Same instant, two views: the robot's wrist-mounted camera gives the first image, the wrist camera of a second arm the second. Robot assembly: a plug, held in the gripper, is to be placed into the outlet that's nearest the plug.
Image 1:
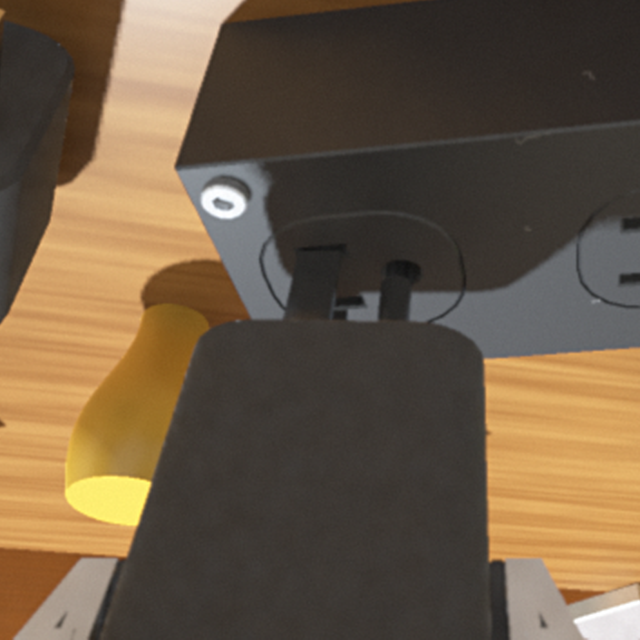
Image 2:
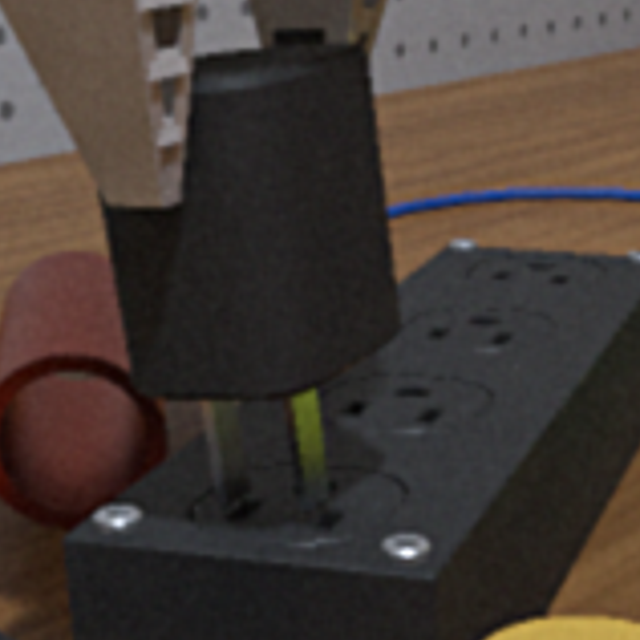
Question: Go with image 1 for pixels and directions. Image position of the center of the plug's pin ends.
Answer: (358, 283)
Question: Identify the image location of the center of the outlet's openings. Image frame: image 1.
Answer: (364, 276)
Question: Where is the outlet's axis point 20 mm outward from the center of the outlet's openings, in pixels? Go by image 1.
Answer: (355, 390)
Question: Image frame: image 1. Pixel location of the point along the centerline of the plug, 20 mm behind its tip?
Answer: (343, 392)
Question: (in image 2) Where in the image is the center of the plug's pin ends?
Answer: (292, 490)
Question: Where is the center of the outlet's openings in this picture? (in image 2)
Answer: (300, 501)
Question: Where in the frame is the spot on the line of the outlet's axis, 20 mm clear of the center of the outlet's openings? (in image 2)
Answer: (294, 365)
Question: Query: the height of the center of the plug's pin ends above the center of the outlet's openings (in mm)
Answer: 1.9
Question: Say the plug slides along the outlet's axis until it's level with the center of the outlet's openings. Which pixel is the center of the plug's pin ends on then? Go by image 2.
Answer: (292, 502)
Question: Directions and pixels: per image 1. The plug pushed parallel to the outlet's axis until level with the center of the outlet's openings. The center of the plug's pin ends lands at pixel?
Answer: (358, 273)
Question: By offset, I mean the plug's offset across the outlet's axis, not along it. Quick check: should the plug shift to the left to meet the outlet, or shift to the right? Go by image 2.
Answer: It should shift to the right.
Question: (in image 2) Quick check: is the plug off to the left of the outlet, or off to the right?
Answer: It's off to the left.
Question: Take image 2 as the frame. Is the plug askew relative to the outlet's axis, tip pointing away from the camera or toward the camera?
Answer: Toward
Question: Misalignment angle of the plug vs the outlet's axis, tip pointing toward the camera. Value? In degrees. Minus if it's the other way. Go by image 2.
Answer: 2
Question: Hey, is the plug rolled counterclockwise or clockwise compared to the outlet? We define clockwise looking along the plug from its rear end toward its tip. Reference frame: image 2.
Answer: Clockwise
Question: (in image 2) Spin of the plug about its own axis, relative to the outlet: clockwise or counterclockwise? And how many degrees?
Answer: 7° clockwise
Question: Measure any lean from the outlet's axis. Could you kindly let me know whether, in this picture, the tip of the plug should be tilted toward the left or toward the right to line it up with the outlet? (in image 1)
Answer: The tip should be tilted toward the left.
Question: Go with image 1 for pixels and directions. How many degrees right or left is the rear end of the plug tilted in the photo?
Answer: 2° left.
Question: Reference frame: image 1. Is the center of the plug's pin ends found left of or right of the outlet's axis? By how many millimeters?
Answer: 0.9 mm left
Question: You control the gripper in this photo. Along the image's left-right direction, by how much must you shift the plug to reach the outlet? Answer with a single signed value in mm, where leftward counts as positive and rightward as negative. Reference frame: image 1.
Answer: -0.9 mm
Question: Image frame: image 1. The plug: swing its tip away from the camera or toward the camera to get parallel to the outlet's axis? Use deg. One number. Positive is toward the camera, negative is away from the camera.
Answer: 6
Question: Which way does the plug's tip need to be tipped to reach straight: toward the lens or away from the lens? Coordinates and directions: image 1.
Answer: Toward the lens, by 6°.
